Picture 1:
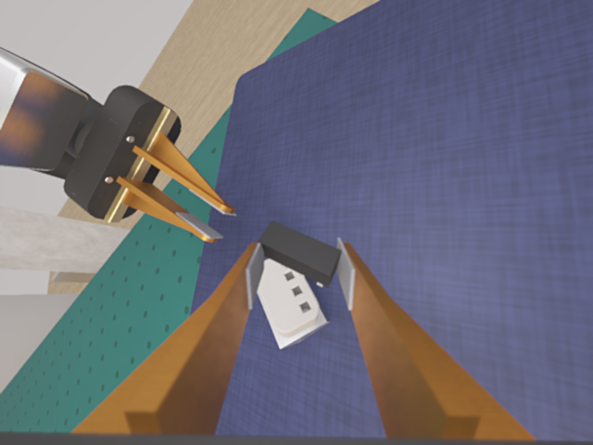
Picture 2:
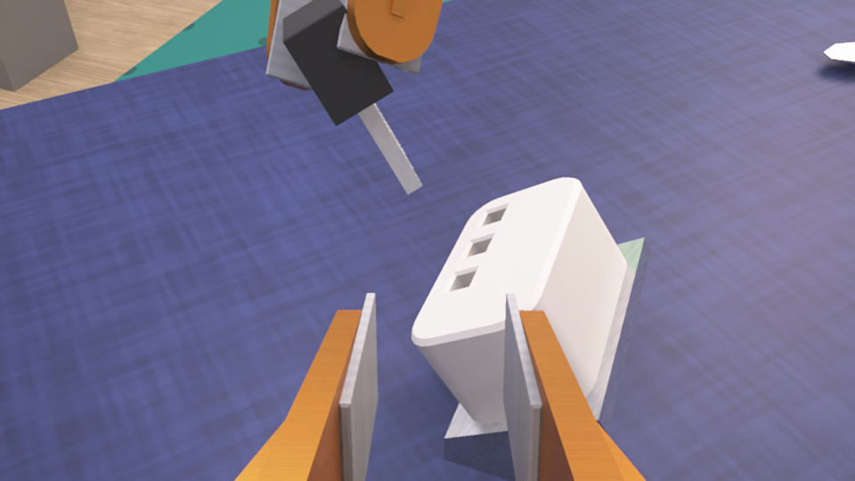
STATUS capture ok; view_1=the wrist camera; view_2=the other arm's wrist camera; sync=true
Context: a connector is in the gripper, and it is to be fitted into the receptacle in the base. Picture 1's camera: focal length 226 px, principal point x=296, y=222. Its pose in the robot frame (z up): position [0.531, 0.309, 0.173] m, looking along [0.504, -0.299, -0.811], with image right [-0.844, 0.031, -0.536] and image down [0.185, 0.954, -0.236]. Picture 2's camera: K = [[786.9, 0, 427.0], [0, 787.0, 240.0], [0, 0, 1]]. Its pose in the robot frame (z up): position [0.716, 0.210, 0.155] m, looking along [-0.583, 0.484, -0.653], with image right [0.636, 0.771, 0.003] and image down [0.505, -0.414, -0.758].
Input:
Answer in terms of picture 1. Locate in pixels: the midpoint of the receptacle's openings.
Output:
x=297, y=290

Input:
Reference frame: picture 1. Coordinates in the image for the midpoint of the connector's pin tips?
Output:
x=302, y=274

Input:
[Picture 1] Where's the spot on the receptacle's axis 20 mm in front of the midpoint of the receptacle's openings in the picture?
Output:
x=296, y=280

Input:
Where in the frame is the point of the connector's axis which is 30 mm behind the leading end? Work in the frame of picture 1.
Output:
x=299, y=254

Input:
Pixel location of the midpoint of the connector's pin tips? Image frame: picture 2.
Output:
x=405, y=171

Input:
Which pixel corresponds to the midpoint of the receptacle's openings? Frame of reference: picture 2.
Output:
x=477, y=246

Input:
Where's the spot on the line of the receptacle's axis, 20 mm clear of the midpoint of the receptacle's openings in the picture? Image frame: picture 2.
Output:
x=431, y=178

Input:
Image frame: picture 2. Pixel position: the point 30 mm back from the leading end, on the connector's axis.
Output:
x=334, y=53

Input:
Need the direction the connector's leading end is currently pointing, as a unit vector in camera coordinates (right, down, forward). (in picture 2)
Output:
[0.48, 0.78, 0.40]

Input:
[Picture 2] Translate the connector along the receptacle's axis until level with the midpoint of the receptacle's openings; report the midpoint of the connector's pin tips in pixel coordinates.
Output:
x=460, y=251

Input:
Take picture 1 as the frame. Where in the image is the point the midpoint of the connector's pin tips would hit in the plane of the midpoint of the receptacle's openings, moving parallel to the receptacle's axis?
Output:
x=303, y=286

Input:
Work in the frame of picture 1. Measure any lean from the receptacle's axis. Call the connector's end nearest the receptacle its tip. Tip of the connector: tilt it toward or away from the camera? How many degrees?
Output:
Toward, 2°

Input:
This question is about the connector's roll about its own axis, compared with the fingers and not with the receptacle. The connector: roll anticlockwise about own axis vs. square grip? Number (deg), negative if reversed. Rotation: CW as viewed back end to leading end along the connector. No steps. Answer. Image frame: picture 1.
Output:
-27

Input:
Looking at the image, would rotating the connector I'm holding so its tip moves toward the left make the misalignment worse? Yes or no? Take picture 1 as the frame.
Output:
No

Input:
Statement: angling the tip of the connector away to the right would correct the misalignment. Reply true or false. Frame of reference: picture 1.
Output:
false

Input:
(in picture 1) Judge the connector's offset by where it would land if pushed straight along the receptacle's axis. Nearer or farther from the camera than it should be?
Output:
farther

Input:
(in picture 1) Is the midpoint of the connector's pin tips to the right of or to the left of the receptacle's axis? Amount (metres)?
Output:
Right, 0.0042 m

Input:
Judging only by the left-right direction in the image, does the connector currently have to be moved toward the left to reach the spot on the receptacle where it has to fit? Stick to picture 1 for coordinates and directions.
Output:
Yes

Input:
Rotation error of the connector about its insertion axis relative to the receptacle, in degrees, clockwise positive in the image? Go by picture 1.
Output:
-36

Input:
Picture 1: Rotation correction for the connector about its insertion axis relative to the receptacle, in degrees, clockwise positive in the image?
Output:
+36

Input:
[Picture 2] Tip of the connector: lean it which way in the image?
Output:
Right

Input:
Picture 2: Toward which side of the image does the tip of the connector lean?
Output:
Left

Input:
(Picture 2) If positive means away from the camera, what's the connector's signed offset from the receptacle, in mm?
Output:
+2.6 mm

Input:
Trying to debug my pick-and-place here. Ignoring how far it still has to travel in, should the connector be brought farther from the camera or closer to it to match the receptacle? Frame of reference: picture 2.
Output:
Closer
